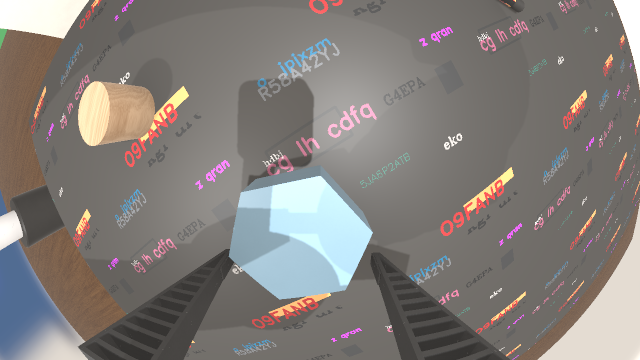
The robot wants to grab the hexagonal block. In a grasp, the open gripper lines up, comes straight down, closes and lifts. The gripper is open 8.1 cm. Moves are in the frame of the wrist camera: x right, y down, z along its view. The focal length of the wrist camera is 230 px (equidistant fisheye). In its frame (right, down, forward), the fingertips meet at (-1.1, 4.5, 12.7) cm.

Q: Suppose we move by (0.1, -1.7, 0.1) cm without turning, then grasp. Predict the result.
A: It's held firmly, and lifts cleanly.

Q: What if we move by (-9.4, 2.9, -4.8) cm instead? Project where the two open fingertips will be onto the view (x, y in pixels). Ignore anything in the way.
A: (90, 297) and (185, 336)

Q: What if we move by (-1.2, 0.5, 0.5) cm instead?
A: (220, 258) and (348, 264)

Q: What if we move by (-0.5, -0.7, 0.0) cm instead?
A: (225, 243) and (362, 247)

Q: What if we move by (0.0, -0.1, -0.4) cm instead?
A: (232, 255) and (372, 259)
